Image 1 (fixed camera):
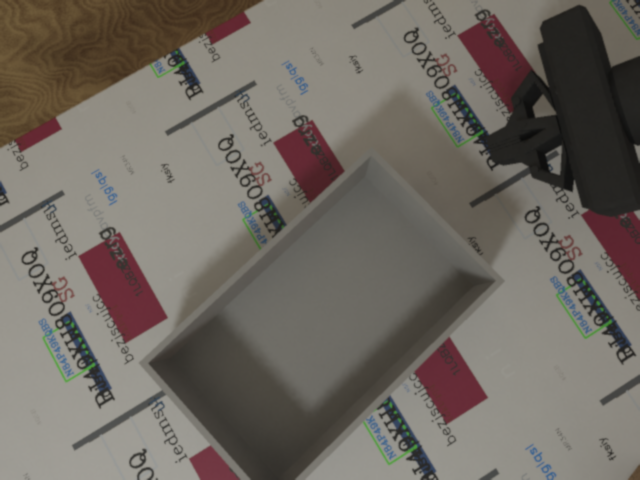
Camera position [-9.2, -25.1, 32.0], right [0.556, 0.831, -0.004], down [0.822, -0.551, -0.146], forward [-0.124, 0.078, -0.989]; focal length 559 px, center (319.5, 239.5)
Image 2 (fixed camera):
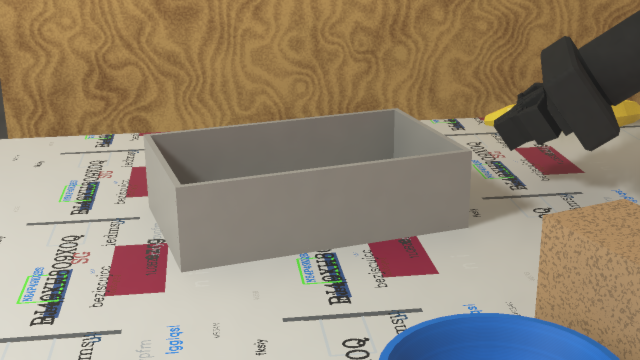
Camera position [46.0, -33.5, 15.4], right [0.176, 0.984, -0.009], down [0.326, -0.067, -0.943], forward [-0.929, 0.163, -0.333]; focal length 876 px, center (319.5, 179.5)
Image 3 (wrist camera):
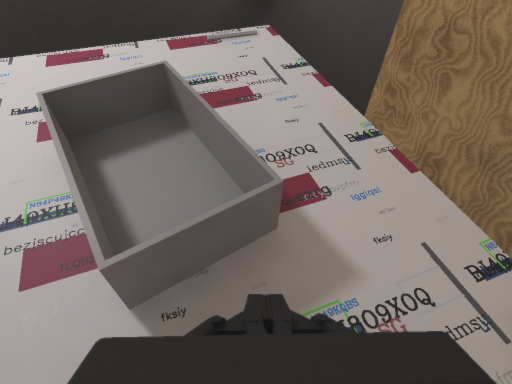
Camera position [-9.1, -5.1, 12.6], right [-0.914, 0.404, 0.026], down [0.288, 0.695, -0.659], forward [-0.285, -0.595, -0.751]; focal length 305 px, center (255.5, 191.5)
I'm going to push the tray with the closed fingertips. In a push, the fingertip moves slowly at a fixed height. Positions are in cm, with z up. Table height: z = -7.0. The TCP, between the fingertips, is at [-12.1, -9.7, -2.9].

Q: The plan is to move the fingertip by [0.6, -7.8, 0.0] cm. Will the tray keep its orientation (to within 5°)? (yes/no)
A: yes

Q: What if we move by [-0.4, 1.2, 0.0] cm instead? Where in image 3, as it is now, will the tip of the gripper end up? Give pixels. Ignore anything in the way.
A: [282, 333]

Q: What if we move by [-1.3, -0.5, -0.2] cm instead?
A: [283, 296]

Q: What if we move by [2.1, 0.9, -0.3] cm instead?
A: [232, 352]
